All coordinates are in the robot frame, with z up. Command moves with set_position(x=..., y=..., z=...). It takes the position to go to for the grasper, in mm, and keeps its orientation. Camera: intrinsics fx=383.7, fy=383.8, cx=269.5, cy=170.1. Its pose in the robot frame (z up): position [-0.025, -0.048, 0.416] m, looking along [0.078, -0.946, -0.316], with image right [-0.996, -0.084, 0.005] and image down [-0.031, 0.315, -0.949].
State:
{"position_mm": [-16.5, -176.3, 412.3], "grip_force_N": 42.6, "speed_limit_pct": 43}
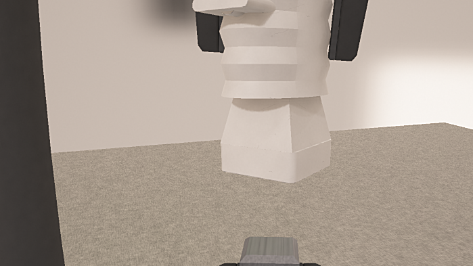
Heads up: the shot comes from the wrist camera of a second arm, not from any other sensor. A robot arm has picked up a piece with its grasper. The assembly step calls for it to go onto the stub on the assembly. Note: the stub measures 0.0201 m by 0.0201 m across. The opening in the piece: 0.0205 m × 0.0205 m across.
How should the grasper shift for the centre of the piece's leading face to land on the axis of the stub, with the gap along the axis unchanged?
set_position(x=-14.3, y=-176.1, z=412.3)
